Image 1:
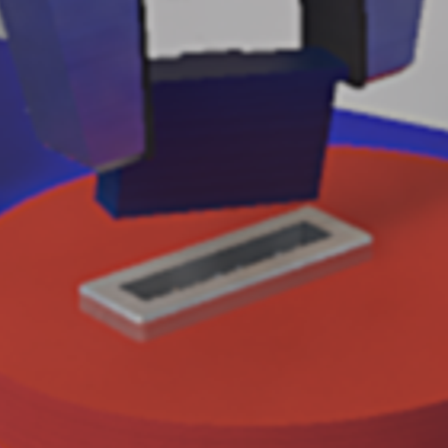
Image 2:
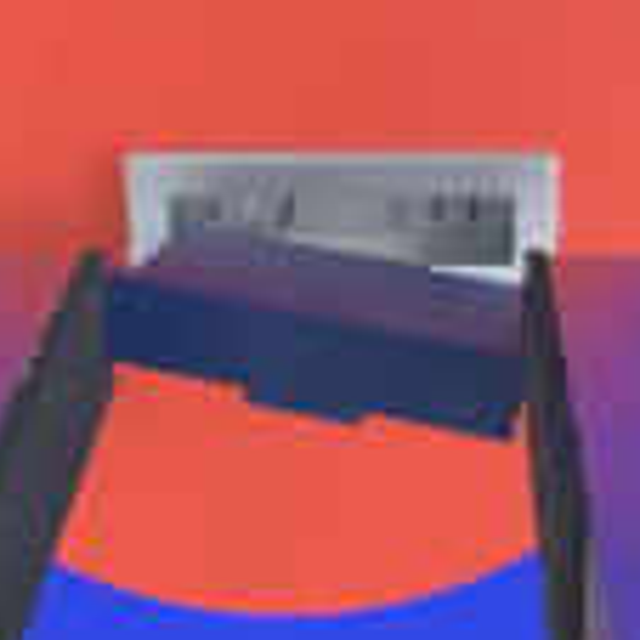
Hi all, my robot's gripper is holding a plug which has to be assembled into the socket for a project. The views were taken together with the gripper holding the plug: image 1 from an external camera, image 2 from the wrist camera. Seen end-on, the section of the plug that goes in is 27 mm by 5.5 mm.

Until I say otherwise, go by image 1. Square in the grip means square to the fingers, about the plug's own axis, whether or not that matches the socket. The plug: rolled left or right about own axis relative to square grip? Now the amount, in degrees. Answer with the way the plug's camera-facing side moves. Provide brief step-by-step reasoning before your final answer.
Across its leading end, its midline runs from [102, 211] to [308, 191]
Square in the fingers, that would run from [112, 219] to [298, 183]
So it's rolled about 9° left
Final answer: 9° left
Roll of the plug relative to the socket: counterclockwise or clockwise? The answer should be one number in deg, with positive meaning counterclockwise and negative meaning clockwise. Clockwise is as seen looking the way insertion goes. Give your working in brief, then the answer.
Across its leading end, its midline runs from [102, 211] to [308, 191]
Matched to the socket, that would run from [111, 219] to [299, 184]
So it's rolled about 9° clockwise
Final answer: -9
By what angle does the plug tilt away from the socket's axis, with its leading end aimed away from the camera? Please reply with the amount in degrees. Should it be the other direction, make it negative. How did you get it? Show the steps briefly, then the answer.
If it were straight, the plug would be seen about 67° from end-on
It's seen about 65° from end-on
Its back end leans 67 - 65 = 2° closer to the camera, so its leading end points farther from the camera
Final answer: 2
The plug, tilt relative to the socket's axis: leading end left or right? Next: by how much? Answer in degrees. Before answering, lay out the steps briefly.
Leading end at [207, 201]
10 mm back along its center line: [219, 121]
If it were straight, that would be at [202, 119]
The difference has a component of 16.5 px right
At about 8.86 px/mm, that's 16.5 / 8.86 = 1.9 mm
Its back end leans asin(1.9 / 10) = 11° that way, so its leading end points left
Final answer: 11° left
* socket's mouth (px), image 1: [227, 260]
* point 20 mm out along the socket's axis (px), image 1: [218, 97]
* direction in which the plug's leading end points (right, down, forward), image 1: [-0.17, 0.83, 0.53]
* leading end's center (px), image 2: [354, 287]
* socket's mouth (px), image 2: [341, 231]
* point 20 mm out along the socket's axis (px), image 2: [327, 341]
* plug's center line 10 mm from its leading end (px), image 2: [328, 327]
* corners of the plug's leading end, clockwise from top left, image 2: [185, 218], [536, 287], [524, 357], [176, 287]
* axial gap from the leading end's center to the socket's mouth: 7.2 mm
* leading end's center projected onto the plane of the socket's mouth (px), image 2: [357, 250]
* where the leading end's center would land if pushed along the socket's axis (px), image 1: [210, 259]
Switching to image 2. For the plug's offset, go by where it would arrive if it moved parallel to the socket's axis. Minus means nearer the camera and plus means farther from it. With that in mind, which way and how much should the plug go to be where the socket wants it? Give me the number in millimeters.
-1.4 mm
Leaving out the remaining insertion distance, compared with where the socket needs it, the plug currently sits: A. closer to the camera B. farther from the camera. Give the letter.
B
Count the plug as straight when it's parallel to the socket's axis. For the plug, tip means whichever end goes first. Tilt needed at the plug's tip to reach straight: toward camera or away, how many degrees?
Toward, 7°
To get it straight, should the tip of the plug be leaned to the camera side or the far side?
Lean it 7° to the camera side.
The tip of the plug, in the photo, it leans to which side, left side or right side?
right
